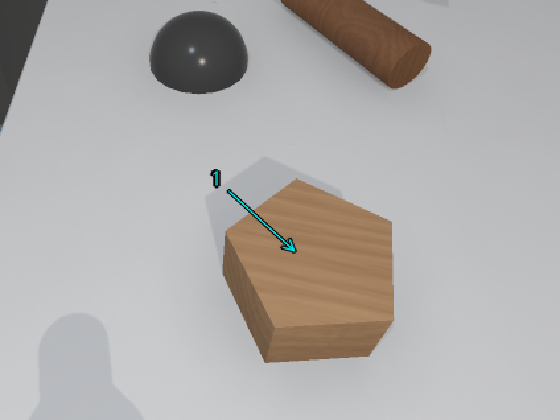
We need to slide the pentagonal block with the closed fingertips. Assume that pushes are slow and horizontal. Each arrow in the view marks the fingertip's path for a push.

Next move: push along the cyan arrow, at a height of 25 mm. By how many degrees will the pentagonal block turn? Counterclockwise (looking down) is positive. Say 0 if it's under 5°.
0
